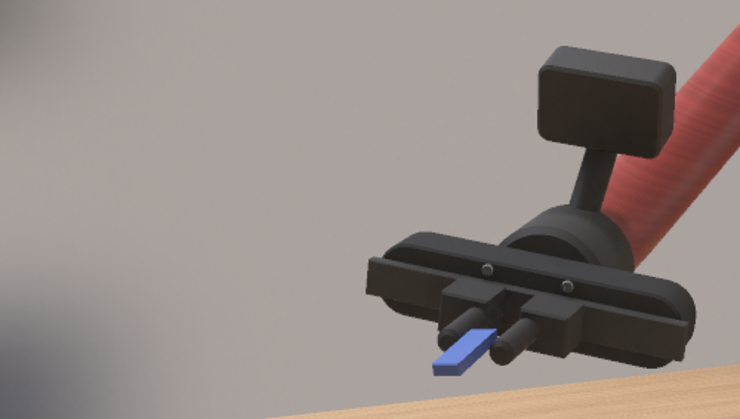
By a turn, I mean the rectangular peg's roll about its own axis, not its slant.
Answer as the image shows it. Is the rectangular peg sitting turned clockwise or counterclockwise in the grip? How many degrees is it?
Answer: Counterclockwise, 14 degrees
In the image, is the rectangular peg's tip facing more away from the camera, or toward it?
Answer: Toward
